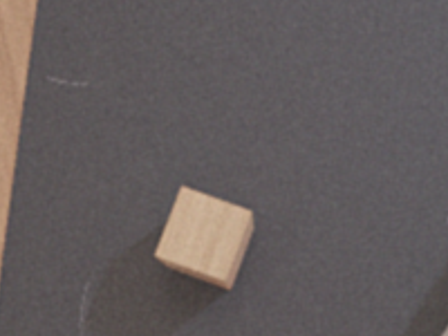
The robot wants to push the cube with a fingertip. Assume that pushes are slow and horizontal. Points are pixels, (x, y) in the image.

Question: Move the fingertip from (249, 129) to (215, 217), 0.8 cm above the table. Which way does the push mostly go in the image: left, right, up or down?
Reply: down

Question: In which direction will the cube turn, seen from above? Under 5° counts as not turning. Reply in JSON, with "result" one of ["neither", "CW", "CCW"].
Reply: {"result": "neither"}
